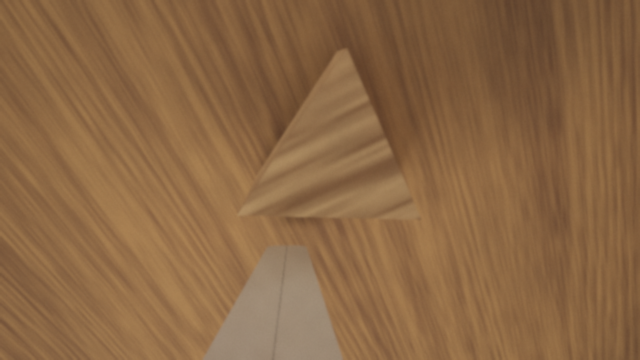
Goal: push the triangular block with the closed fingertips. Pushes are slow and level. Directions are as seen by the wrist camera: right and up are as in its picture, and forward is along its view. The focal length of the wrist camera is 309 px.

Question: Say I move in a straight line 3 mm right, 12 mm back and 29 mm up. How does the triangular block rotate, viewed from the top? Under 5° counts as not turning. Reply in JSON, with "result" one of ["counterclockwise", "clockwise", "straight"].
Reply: {"result": "clockwise"}
